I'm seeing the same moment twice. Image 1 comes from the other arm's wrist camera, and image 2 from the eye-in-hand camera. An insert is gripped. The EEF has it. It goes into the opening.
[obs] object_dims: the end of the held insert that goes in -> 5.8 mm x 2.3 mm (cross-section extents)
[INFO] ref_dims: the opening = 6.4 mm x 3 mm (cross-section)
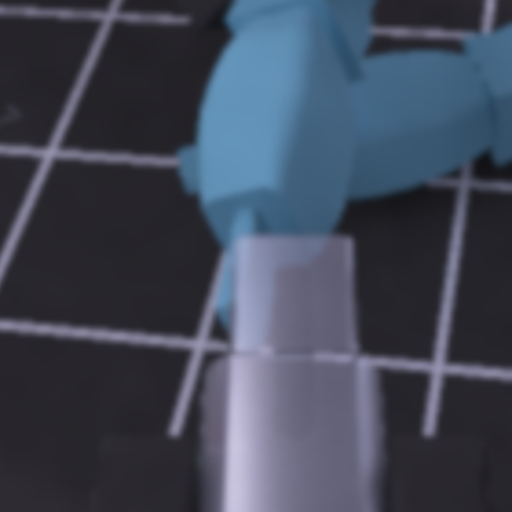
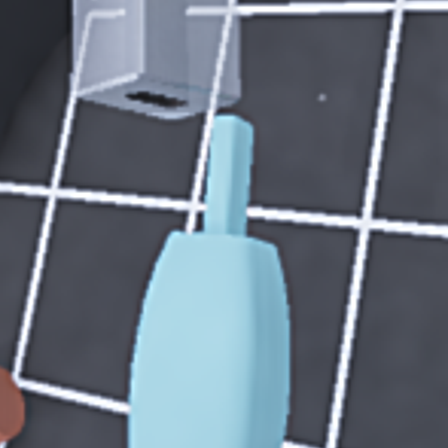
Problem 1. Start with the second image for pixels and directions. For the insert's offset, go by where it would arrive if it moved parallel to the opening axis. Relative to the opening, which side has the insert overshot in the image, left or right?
Right
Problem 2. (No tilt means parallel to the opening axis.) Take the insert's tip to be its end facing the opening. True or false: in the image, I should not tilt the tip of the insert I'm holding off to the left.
False
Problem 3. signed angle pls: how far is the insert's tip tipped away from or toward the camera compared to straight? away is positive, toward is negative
-5°
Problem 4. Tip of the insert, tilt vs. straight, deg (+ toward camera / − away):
5°
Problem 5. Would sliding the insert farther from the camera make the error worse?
Yes
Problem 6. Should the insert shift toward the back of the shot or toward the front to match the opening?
Toward the front
